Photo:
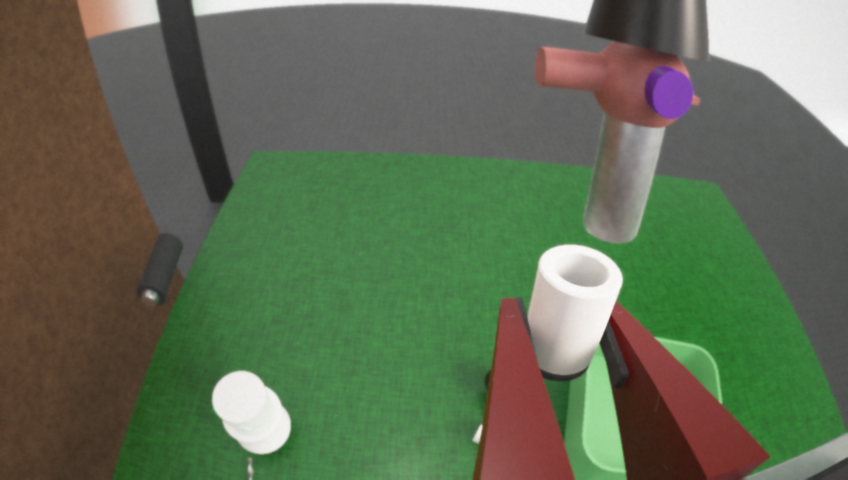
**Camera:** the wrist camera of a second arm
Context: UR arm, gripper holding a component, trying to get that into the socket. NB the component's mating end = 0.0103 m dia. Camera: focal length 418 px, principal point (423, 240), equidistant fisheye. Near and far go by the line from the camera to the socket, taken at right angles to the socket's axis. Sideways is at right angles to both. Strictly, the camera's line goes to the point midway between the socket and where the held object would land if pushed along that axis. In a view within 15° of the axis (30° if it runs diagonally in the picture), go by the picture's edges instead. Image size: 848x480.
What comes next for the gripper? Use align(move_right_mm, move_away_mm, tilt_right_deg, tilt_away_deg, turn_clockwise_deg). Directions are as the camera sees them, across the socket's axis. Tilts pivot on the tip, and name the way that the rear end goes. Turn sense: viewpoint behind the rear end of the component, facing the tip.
align(-3.0, -2.7, 0, 0, 0)

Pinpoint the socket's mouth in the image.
(581, 268)

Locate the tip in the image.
(609, 228)

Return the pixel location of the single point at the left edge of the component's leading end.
(583, 221)

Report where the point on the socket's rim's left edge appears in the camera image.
(554, 260)

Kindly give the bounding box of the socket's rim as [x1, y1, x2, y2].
[554, 252, 608, 286]

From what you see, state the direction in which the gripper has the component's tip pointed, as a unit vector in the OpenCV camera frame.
[-0.01, 0.84, 0.55]

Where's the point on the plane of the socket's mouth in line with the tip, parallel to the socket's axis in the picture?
(598, 265)
